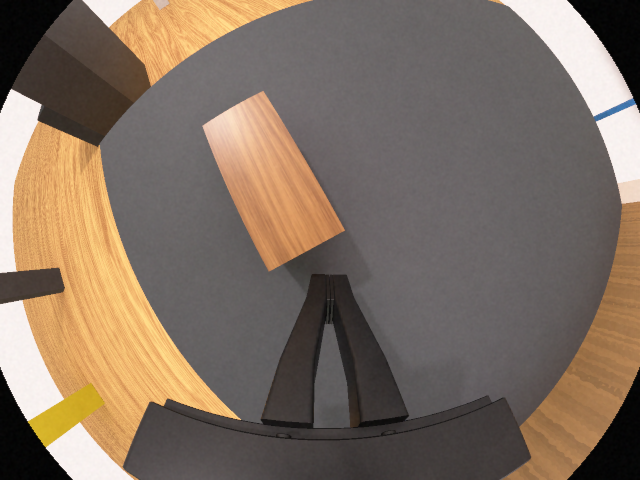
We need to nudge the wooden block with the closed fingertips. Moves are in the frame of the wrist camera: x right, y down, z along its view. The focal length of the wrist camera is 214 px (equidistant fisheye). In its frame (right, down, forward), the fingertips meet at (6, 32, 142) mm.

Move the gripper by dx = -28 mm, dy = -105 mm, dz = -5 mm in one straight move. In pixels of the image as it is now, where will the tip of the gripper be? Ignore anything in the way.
(288, 134)

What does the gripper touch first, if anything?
The wooden block
